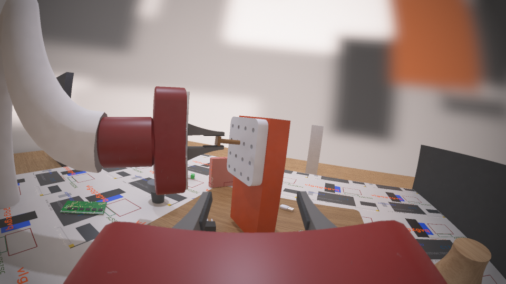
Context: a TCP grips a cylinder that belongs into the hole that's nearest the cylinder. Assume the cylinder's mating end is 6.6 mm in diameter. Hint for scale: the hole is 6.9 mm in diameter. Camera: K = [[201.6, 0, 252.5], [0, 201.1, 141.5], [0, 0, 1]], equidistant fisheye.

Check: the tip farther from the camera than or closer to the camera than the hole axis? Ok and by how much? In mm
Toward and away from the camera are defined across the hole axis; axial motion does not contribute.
Unclear from this view: somewhere between 12.0 mm closer and 1.0 mm farther. A closer look or another angle would help.

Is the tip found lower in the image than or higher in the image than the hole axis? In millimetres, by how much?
higher, 2.1 mm
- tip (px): x=239, y=142
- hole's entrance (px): x=243, y=144
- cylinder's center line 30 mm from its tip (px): x=220, y=140
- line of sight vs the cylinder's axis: 64 degrees
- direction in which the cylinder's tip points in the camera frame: [0.87, 0.08, 0.49]
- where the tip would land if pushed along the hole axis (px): x=244, y=142
